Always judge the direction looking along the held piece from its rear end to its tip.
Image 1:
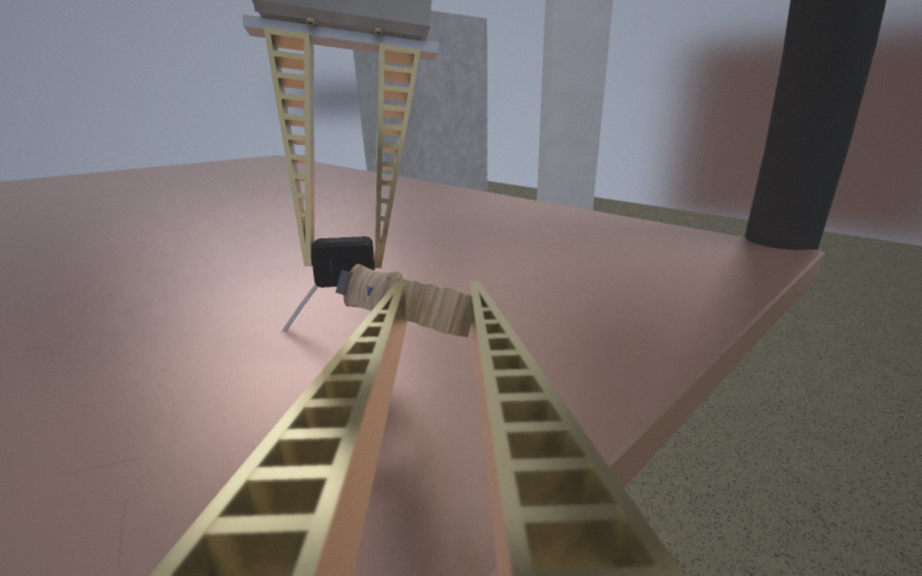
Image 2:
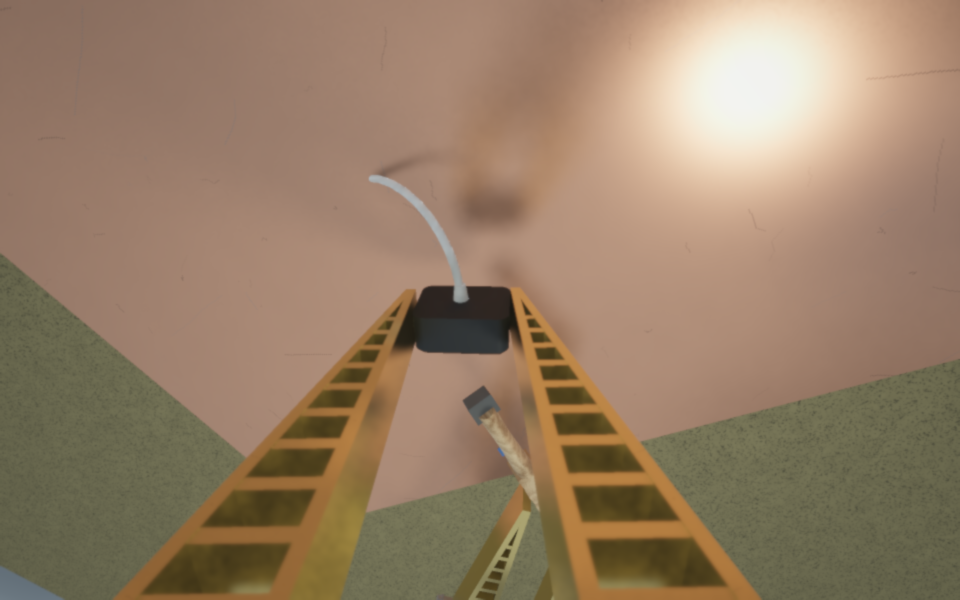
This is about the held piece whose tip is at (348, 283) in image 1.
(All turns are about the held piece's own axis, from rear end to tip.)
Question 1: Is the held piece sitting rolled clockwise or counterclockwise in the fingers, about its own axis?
clockwise
